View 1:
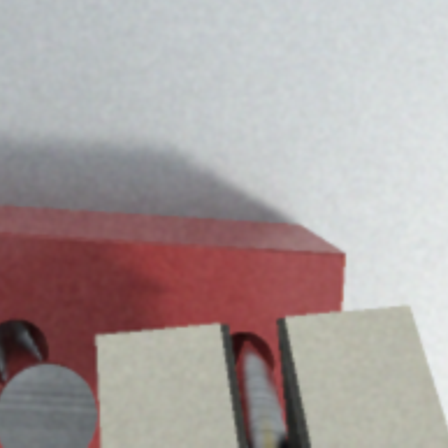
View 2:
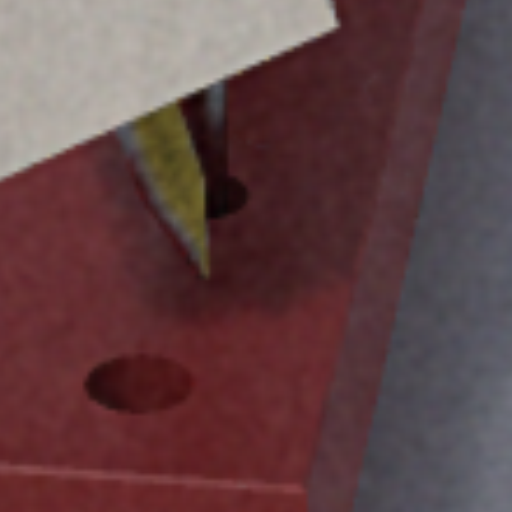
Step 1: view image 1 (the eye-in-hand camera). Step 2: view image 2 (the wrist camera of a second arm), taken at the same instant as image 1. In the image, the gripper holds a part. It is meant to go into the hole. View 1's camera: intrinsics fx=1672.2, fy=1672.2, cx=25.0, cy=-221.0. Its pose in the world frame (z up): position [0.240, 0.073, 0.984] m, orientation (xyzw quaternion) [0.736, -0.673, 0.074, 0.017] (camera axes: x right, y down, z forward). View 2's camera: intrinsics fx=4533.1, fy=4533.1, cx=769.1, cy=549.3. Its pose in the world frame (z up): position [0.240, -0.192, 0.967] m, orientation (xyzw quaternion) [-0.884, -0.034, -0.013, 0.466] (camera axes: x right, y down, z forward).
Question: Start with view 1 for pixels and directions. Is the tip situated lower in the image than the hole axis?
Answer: no
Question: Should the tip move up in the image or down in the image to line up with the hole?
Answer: down
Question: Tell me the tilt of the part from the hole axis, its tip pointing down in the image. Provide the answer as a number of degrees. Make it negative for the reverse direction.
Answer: -18
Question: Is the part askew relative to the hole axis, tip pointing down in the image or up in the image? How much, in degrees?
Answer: 18° up
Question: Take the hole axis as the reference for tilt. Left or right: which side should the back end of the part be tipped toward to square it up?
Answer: Right
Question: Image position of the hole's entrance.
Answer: (242,365)
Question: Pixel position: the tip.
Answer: (246,343)
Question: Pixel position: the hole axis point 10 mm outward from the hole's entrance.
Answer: (271,395)
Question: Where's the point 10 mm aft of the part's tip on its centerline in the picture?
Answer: (258,409)
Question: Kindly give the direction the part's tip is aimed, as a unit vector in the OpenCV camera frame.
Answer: [0.03, -0.24, 0.97]
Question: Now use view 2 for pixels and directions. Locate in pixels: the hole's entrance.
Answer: (139,383)
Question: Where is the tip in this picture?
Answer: (204,276)
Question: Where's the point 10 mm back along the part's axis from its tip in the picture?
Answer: (146,118)
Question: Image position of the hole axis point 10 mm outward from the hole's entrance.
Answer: (135,234)
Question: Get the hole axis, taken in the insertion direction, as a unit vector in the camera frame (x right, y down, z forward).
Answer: [-0.05, 0.82, 0.57]
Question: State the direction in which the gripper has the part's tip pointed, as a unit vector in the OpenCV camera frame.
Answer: [0.27, 0.86, 0.43]
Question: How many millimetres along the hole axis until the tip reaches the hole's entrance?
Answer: 6.6 mm
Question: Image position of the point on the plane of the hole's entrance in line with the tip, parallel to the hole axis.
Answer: (205,373)
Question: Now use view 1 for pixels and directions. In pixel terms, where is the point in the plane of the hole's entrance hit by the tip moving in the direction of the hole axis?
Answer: (228,325)
